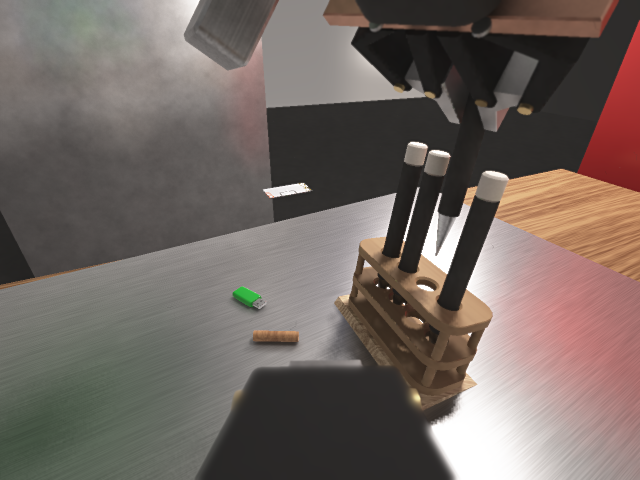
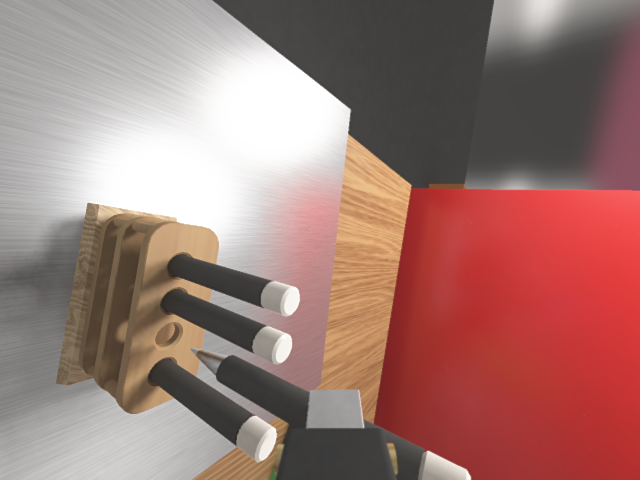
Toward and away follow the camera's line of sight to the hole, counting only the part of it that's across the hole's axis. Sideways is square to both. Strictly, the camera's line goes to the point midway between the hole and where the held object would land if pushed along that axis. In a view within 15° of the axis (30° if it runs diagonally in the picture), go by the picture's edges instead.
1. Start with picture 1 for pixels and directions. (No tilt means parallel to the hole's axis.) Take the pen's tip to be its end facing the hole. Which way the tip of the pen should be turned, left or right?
It should be turned to the left.
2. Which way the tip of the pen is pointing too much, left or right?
It points too much to the right.
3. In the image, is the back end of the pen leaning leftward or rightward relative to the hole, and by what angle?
Leftward, 1.6°
